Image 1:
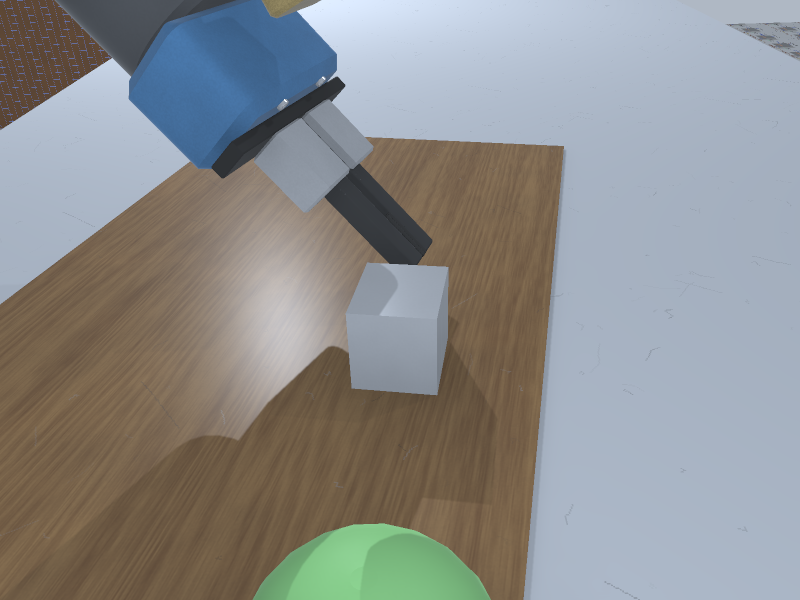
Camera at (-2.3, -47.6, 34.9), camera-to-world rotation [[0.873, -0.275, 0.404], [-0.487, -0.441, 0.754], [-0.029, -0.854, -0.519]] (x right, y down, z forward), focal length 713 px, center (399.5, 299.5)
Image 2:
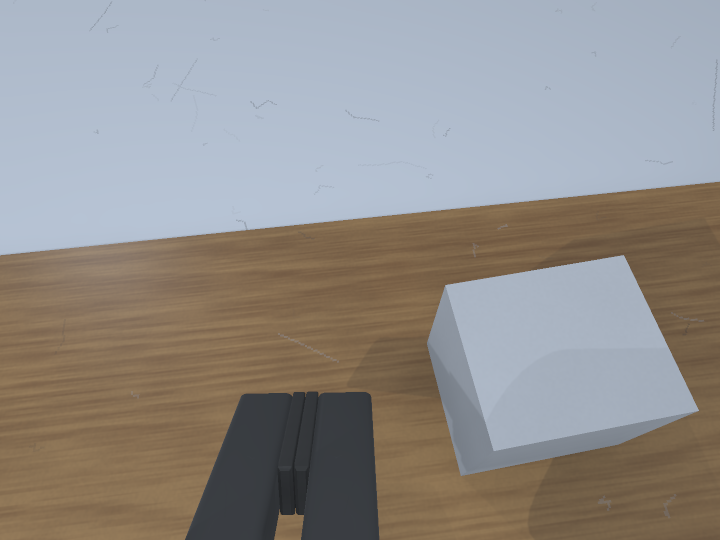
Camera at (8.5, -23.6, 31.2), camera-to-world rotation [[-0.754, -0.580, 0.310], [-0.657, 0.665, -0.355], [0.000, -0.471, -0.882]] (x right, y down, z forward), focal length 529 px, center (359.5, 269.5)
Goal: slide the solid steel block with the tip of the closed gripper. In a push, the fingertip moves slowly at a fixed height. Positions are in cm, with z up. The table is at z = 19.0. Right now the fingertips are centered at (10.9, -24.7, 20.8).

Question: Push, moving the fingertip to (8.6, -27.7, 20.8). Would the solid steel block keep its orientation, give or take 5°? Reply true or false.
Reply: true

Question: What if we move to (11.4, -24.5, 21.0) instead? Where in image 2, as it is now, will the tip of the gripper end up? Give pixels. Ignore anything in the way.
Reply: (279, 402)
